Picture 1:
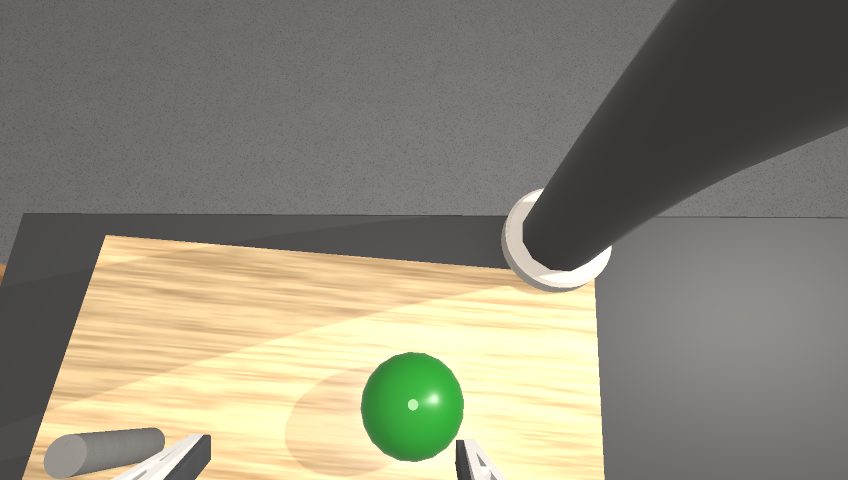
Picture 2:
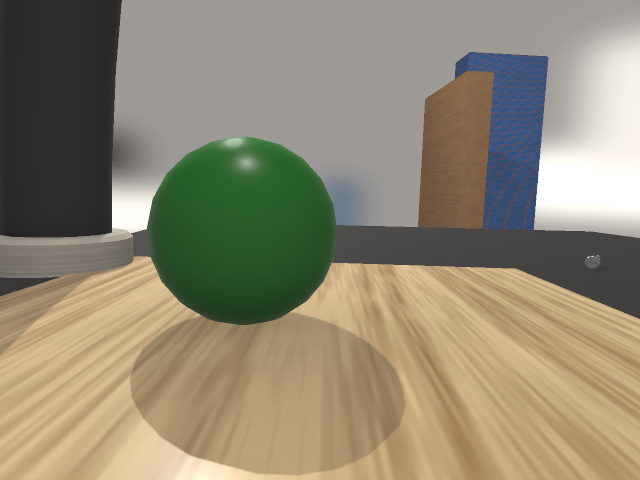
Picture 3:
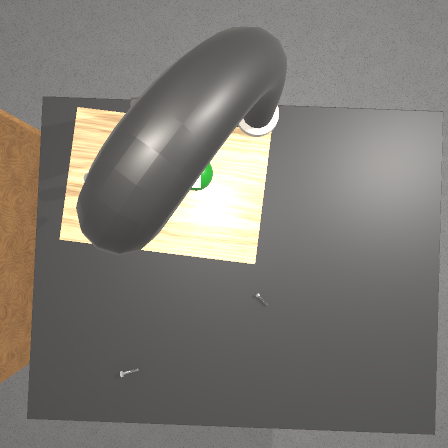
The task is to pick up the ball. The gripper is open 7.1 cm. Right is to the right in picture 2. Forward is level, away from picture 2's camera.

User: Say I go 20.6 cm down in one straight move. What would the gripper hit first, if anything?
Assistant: The ball
